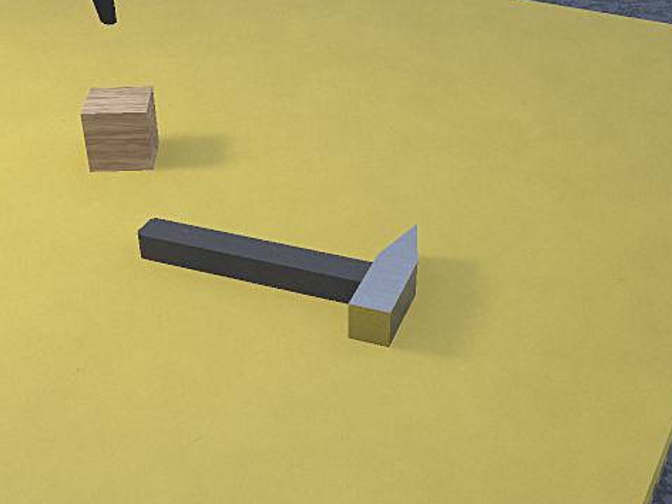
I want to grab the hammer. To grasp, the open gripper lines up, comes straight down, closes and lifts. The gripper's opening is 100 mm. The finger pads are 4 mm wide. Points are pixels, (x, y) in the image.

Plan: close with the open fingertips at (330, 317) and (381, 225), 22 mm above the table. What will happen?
The fingers miss it, and close on air.
